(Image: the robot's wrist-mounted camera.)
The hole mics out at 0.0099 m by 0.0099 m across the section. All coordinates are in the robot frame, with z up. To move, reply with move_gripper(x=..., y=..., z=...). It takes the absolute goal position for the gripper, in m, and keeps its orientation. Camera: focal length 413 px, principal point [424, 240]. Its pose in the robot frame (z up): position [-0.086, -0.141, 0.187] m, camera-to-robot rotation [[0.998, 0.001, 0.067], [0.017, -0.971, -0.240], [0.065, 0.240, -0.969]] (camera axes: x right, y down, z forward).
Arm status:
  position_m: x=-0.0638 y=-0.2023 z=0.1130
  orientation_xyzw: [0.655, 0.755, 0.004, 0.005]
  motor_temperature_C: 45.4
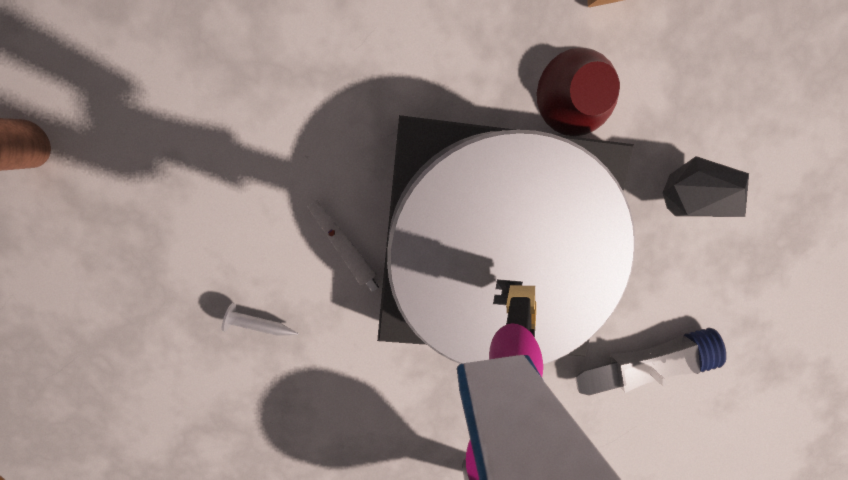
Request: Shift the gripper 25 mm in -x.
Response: move_gripper(x=-0.0888, y=-0.2023, z=0.1130)
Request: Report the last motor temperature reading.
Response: 45.4 C
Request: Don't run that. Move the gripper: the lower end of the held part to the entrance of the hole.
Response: move_gripper(x=-0.0667, y=-0.2049, z=0.1031)
